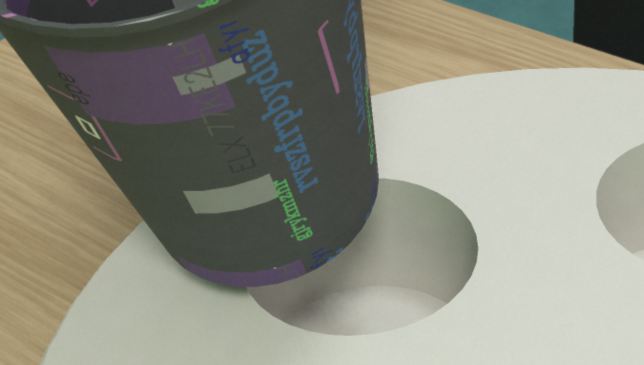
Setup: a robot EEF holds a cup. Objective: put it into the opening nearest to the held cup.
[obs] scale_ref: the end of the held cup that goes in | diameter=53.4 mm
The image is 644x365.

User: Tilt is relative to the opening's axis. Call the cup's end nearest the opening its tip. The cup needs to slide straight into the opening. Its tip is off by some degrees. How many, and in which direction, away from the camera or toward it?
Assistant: 14 degrees, away from the camera.
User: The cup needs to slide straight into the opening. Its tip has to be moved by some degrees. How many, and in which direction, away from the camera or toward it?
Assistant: 14 degrees, toward the camera.
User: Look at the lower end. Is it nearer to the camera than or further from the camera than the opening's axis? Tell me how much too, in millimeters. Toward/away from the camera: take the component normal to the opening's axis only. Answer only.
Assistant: further, 9.6 mm
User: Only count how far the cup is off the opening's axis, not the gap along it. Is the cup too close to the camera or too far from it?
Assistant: Too far
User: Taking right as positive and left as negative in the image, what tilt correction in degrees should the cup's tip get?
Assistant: -7°
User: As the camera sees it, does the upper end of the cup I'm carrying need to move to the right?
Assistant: Yes
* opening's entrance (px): [359, 250]
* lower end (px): [265, 189]
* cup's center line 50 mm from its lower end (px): [206, 40]
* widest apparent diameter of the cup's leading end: 230 px
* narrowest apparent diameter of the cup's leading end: 177 px
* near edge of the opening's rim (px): [374, 333]
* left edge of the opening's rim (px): [240, 267]
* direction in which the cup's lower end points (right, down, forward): [0.16, 0.57, 0.81]
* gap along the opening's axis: 14.4 mm
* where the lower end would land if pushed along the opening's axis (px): [273, 236]
